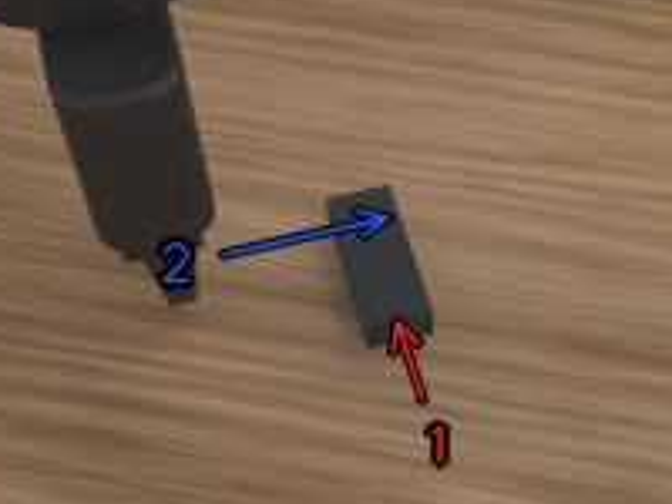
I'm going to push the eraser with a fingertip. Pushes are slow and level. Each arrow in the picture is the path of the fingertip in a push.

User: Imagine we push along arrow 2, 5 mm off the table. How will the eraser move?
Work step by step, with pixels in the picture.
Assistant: The push goes from (223, 254) to (386, 217).
In the picture, it goes mostly right.
The center of mass is at (378, 265).
The push's line passes above the center of mass.
Pushing right, above the center of mass, turns it clockwise.
Answer: It slides, and turns clockwise by about 40° (seen from above).
